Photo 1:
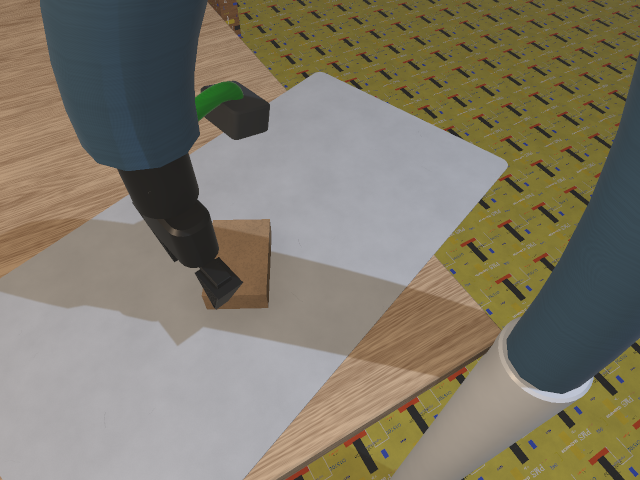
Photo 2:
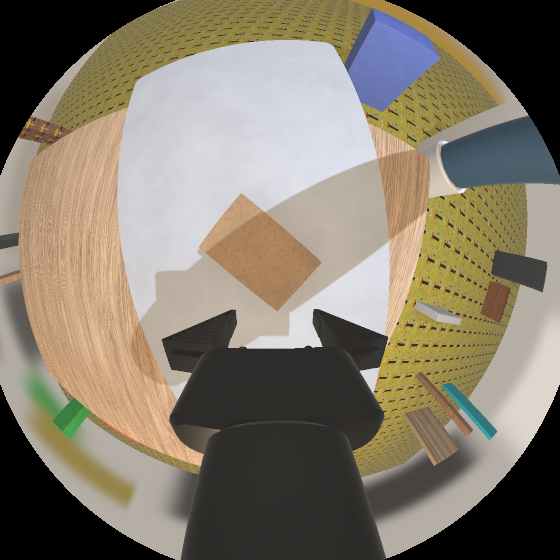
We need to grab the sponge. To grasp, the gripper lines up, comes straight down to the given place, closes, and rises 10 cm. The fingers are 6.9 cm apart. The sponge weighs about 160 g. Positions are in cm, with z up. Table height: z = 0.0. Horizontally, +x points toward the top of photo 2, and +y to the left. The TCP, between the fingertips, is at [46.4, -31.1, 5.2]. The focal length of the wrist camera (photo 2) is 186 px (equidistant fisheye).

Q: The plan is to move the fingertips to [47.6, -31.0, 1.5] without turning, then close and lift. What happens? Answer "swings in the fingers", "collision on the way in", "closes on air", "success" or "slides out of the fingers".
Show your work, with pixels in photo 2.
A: Open fingertips: [241, 292] and [306, 292]
Their height above the table: 1.5 cm
Way in: clear.
The fingers overlap it by 1.3 cm from their tips.
They meet a corner or a slope.
That's too steep for friction to hold.
Answer: slides out of the fingers

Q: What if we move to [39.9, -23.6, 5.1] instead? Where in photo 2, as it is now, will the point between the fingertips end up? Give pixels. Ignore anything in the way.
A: [207, 368]

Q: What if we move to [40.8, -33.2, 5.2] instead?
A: [296, 365]
